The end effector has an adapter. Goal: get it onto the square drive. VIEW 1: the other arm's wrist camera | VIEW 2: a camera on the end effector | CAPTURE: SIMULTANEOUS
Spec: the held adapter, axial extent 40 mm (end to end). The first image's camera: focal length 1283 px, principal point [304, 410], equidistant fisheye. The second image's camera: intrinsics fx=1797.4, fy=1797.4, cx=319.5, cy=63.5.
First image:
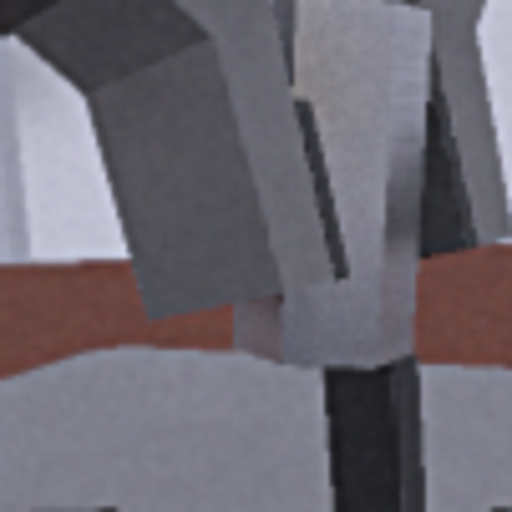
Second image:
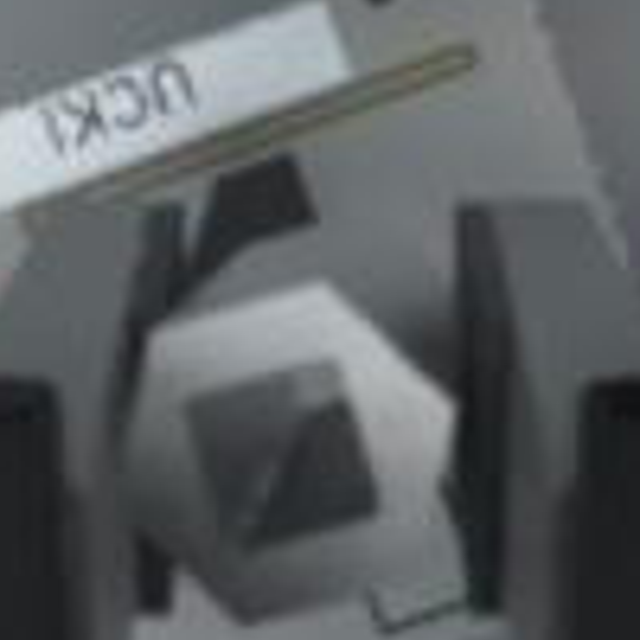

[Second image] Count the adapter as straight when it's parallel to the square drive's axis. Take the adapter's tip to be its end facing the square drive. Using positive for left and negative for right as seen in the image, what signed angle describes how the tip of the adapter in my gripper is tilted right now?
-5.9°
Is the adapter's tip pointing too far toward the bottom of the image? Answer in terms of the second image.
Yes
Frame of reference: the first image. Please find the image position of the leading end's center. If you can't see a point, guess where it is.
[322, 352]
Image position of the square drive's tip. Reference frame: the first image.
[370, 357]
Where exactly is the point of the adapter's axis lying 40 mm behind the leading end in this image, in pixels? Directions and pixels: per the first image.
[339, 9]
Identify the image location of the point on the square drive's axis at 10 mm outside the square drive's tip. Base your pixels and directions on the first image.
[365, 276]
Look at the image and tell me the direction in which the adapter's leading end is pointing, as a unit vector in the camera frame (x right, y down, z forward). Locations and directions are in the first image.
[-0.05, 0.97, 0.23]
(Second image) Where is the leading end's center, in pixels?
[343, 334]
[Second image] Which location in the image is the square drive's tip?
[247, 322]
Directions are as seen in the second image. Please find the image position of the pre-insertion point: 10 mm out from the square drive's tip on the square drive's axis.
[241, 354]
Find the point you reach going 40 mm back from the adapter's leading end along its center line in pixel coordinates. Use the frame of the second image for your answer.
[282, 454]
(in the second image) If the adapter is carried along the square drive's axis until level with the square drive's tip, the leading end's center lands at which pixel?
[343, 327]
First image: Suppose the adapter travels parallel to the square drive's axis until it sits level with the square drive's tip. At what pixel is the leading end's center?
[323, 370]
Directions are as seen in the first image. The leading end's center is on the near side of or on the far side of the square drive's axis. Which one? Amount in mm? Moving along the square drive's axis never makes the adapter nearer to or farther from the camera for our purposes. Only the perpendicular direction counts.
near side, 5.5 mm
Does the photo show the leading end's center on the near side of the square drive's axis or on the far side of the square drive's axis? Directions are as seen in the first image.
near side
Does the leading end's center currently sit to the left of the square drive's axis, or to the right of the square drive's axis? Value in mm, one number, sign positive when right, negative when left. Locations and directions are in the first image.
-5.8
